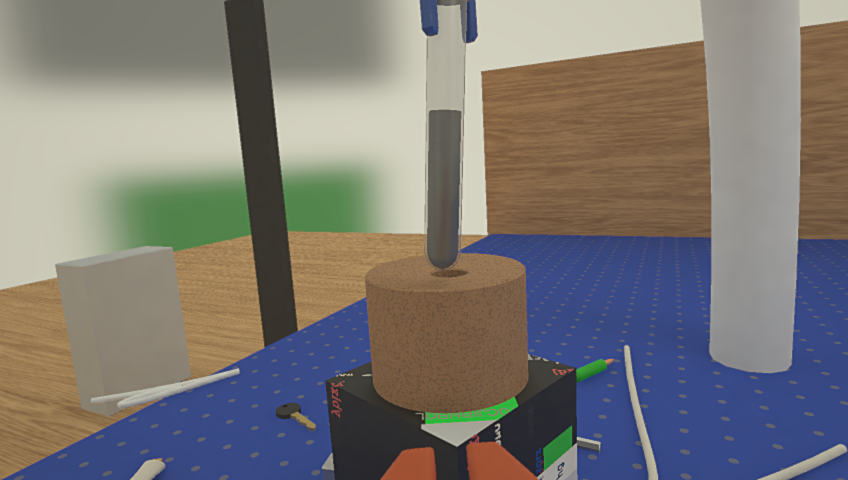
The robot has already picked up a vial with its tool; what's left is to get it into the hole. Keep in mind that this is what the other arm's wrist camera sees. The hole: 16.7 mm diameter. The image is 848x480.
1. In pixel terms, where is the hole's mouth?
[449, 272]
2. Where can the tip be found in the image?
[442, 270]
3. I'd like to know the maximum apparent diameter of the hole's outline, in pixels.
37 px
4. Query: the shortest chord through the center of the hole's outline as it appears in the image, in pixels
8 px
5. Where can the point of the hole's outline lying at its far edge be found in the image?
[448, 268]
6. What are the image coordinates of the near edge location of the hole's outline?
[449, 276]
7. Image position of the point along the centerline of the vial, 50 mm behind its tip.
[444, 145]
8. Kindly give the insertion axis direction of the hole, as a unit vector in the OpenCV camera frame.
[0.06, 0.98, 0.16]
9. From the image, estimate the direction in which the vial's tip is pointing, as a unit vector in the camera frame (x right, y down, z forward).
[-0.01, 0.99, 0.16]
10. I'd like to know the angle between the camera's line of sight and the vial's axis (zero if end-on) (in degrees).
77.6°
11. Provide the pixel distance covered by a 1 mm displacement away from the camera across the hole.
0.5
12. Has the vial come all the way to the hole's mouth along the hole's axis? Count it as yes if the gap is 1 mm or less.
no
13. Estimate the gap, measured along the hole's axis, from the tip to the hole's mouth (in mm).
6.1 mm
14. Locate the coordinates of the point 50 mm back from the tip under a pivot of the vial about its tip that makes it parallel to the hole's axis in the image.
[435, 145]
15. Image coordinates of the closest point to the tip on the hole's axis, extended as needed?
[448, 259]
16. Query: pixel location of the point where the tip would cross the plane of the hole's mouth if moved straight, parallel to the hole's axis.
[443, 284]
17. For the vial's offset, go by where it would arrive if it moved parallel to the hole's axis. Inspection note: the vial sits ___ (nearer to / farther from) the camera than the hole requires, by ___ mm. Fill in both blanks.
Nearer to, 20.8 mm
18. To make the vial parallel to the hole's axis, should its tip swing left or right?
right
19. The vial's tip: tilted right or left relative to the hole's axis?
left
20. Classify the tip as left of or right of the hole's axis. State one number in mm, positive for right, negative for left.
-3.0
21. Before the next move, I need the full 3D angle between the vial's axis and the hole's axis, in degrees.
4.1°
